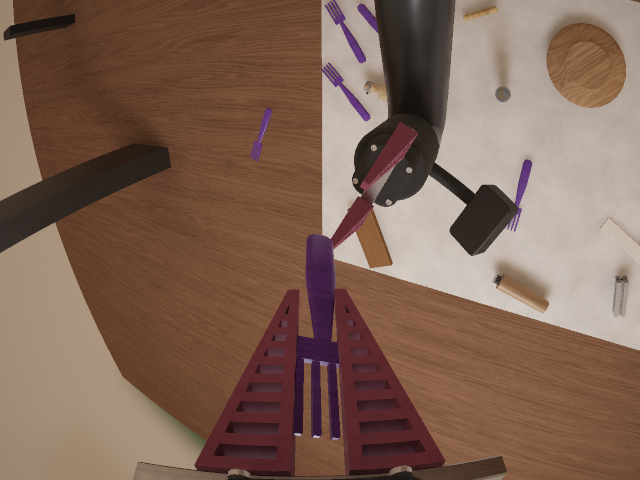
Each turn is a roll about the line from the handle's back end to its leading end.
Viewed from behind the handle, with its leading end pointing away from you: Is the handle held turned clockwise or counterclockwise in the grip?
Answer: clockwise
